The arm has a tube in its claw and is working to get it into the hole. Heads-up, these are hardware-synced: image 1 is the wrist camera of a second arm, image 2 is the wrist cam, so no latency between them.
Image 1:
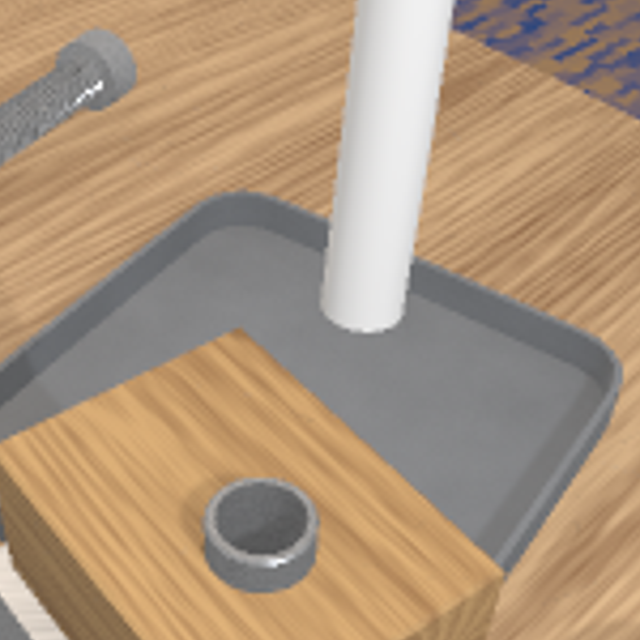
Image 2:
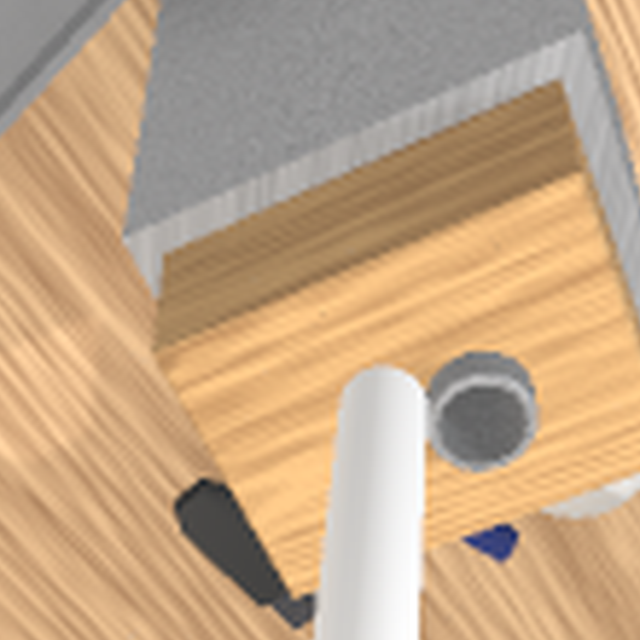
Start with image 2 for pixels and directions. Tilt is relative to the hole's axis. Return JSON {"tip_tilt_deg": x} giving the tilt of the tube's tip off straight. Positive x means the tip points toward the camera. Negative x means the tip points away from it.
{"tip_tilt_deg": -4}
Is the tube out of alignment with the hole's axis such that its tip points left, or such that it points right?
Right
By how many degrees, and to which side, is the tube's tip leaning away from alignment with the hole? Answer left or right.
3 degrees, right
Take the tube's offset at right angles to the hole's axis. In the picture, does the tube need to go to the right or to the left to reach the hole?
It needs to go to the right.
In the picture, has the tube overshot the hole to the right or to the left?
It has overshot to the left.
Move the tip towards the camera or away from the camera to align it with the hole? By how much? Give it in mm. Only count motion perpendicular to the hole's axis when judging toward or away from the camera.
Away, 18 mm
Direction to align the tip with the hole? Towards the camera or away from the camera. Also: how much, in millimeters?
Away, 18 mm
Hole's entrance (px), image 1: (261, 518)
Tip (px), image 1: (361, 306)
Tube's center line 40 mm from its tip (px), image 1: (401, 32)
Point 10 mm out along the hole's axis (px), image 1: (263, 468)
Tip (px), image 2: (383, 407)
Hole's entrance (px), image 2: (482, 425)
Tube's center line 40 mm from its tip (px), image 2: (369, 586)
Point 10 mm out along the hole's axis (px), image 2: (487, 465)
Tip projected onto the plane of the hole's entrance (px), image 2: (379, 317)
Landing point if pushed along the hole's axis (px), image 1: (349, 422)
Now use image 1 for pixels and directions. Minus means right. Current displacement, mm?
-11 mm
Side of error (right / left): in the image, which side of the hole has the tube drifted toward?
Right
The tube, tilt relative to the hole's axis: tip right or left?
Left
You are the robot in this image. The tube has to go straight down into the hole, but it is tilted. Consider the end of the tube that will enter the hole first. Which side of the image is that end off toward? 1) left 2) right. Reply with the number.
1
